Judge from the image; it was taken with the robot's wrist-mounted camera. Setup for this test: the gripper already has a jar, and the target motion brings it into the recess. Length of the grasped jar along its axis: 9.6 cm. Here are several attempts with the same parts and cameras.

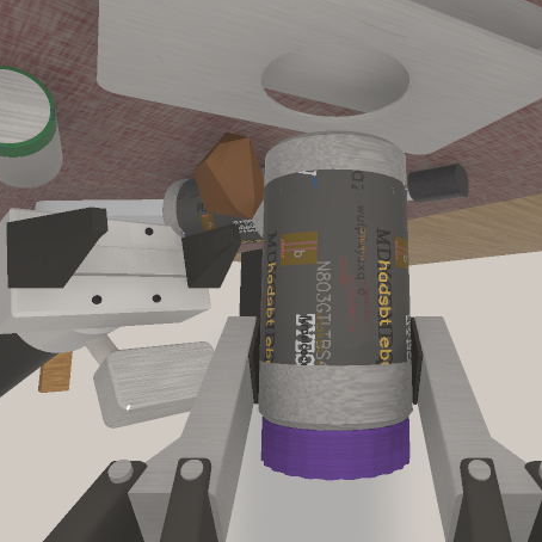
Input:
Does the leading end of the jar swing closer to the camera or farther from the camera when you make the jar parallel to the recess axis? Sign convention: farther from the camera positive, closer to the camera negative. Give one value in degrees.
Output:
0
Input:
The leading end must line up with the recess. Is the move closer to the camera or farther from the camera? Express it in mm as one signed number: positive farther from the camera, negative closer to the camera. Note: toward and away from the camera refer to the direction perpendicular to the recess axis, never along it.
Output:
0.0
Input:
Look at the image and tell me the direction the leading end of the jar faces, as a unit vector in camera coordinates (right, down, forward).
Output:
[0.00, -0.98, 0.17]

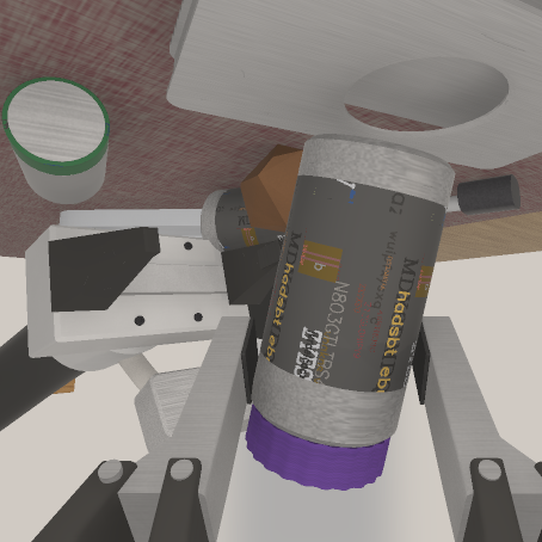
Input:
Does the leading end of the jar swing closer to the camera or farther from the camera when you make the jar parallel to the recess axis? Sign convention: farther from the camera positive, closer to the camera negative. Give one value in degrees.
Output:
10
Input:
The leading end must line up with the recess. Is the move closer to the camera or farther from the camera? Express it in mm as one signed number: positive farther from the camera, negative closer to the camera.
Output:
3.4
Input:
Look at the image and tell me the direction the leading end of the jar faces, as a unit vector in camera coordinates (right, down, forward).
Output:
[0.22, -0.98, -0.04]

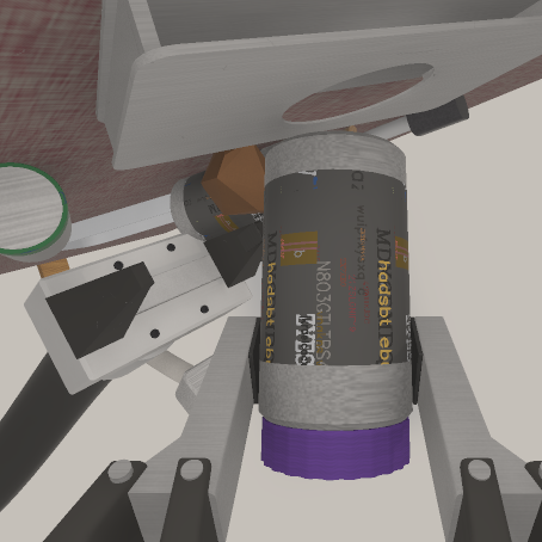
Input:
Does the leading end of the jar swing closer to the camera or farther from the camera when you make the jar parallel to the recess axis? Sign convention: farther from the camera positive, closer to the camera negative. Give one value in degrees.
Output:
-15
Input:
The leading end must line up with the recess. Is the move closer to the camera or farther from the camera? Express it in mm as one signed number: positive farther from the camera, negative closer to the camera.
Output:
-3.6
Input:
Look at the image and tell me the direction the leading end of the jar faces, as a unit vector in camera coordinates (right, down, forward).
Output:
[0.00, -0.98, 0.17]

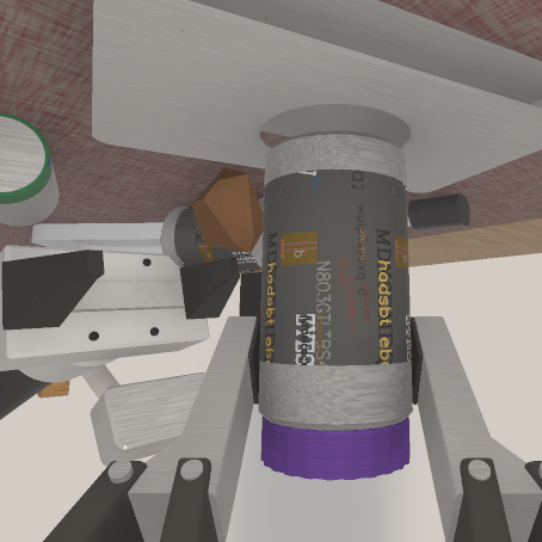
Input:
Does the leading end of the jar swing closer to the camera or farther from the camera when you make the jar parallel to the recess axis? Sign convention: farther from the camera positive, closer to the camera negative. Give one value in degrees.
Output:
0
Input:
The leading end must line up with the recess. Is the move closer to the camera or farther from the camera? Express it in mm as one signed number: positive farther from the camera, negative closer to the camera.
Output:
0.2
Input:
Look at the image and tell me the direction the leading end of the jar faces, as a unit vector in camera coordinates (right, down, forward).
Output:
[0.00, -0.98, 0.17]

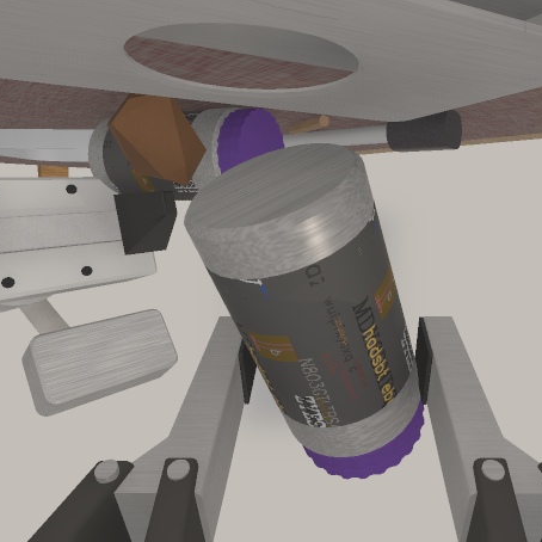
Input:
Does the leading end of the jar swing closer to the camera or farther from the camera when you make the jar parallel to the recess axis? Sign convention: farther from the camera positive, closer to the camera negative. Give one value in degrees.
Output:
25
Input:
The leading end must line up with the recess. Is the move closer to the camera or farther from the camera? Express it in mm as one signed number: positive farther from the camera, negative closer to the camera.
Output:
-7.5
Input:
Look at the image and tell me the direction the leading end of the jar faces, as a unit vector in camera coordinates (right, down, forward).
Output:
[-0.27, -0.82, -0.51]

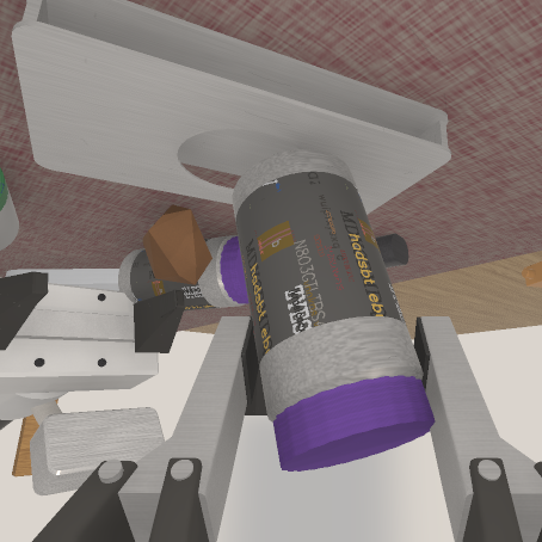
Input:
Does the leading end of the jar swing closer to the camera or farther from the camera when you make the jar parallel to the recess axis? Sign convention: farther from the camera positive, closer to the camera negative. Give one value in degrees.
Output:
-16
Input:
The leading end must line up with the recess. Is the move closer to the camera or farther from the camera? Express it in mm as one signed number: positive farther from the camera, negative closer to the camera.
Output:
4.3
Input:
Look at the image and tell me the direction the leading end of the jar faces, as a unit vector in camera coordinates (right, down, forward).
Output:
[-0.24, -0.81, 0.53]
